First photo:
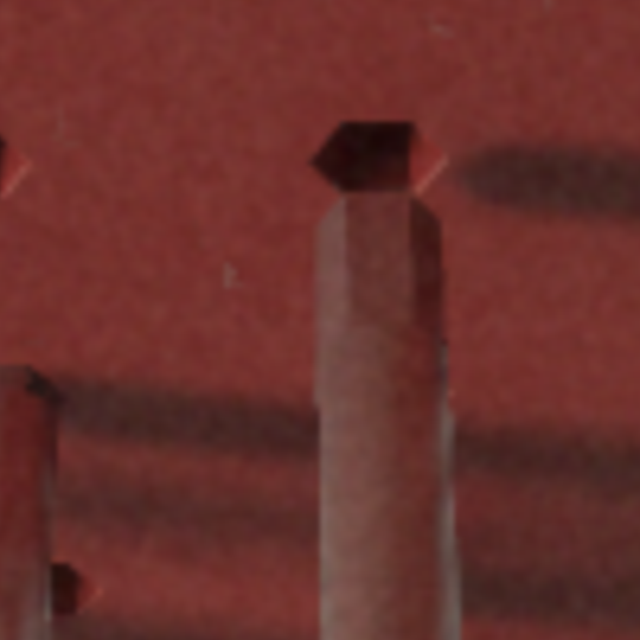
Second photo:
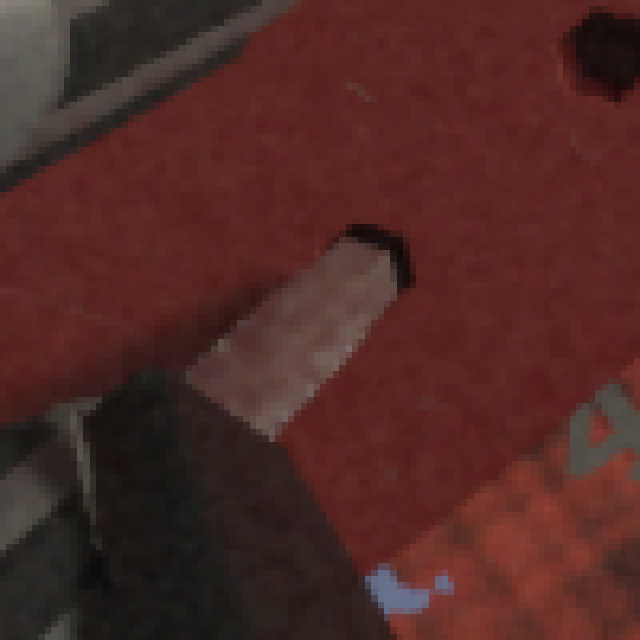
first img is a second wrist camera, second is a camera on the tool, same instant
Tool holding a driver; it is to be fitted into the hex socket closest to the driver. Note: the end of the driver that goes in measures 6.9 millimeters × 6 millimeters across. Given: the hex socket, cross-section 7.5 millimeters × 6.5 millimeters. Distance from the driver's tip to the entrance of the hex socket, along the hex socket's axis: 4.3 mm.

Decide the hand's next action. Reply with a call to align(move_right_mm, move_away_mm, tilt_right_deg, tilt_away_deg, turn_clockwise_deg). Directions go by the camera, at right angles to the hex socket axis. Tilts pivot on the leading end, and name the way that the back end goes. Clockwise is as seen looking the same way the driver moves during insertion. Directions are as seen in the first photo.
align(0.0, 0.0, 0, 0, 0)
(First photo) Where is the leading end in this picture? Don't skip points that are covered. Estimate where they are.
(378, 218)
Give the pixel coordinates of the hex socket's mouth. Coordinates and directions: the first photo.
(377, 161)
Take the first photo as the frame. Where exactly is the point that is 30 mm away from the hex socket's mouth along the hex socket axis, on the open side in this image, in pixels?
(391, 605)
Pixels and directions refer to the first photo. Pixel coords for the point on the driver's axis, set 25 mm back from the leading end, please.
(389, 593)
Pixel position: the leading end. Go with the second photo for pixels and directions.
(354, 279)
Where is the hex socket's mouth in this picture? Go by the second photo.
(365, 268)
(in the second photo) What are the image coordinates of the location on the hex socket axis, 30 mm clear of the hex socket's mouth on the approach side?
(274, 359)
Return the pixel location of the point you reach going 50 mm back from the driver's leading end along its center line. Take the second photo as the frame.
(181, 451)
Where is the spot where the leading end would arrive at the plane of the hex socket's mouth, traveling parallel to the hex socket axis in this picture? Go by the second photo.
(365, 268)
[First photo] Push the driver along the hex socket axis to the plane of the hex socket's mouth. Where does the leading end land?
(377, 161)
